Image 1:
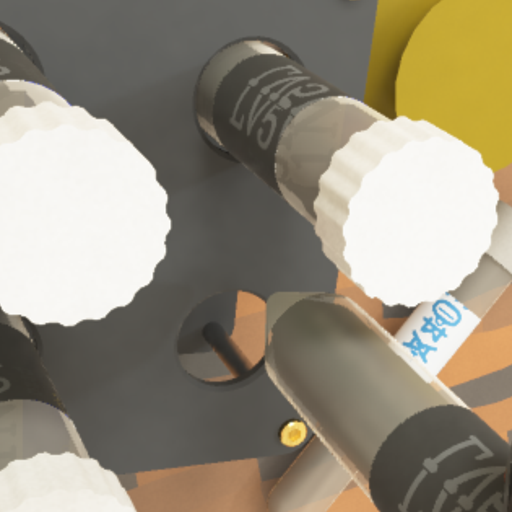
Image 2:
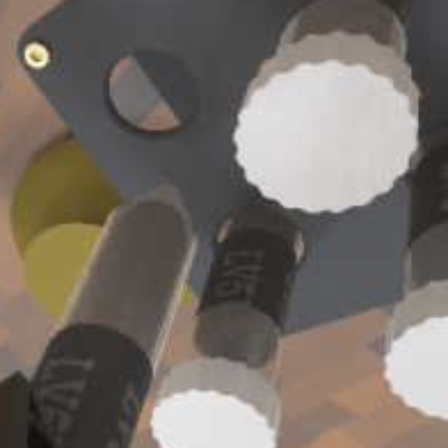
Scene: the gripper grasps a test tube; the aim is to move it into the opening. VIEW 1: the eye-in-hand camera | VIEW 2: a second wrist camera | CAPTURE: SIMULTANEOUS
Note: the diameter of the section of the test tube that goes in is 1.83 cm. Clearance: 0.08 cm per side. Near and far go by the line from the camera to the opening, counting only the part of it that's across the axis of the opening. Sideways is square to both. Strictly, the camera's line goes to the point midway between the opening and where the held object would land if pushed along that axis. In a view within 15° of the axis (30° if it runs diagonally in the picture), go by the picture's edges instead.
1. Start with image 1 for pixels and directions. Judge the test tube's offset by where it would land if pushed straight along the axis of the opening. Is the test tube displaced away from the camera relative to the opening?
No
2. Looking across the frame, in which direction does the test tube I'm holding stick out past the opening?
To the right.
